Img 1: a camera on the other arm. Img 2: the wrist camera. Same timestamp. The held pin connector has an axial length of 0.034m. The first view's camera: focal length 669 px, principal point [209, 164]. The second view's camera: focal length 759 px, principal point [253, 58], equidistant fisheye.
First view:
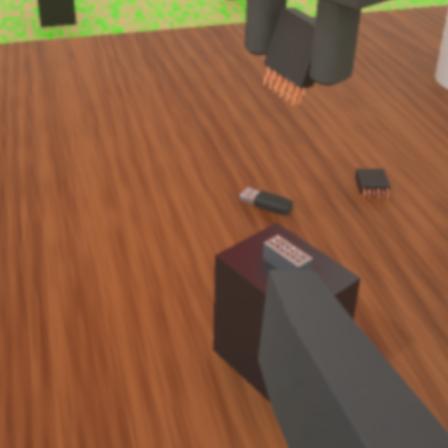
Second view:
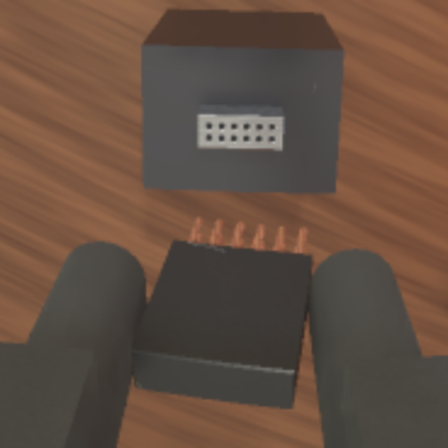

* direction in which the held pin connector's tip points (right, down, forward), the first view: [-0.26, 0.83, 0.50]
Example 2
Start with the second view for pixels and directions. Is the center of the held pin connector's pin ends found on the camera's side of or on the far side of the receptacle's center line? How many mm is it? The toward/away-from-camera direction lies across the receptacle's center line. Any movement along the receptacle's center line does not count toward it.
10.3 mm to the camera's side
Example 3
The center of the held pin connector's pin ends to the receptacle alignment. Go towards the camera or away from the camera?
away
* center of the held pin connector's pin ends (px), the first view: [281, 94]
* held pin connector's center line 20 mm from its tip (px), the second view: [229, 314]
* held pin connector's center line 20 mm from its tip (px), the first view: [296, 50]
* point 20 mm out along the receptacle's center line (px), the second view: [239, 157]
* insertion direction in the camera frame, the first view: [-0.01, 0.85, 0.53]
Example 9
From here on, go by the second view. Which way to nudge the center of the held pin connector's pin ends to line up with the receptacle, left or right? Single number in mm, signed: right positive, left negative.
-2.7
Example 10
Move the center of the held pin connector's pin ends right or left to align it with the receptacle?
left
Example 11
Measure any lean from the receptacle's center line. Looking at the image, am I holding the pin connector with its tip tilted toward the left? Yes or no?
No
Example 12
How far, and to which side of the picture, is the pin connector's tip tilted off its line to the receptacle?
9° to the right
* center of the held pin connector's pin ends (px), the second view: [250, 234]
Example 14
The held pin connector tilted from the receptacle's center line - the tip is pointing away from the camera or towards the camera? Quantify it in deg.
12 degrees towards
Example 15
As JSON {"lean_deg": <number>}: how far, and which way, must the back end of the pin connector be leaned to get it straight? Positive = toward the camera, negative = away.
{"lean_deg": 12}
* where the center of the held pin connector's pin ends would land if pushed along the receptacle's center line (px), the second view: [251, 97]
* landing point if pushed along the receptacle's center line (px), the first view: [269, 255]
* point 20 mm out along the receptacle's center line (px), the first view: [291, 216]
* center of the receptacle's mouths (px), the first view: [287, 249]
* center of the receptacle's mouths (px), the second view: [240, 133]
